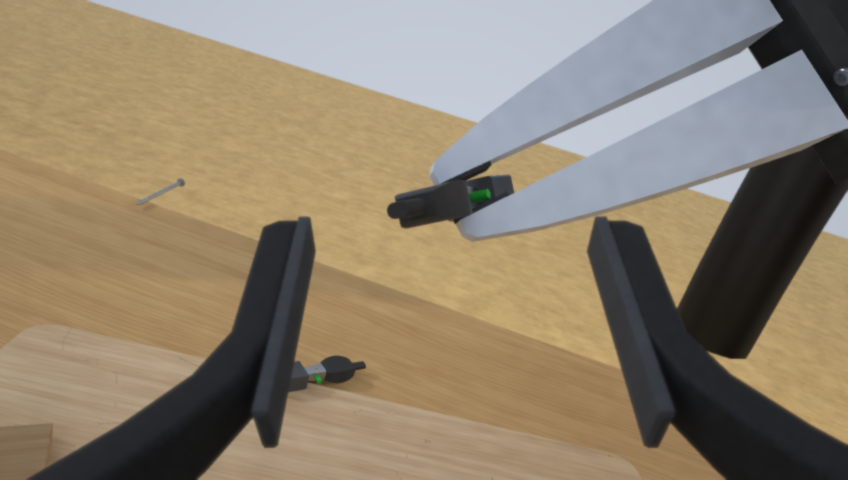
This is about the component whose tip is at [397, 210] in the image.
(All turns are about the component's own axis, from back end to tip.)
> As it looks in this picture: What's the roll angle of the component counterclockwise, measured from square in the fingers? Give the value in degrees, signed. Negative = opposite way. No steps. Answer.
-19
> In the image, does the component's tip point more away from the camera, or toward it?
toward
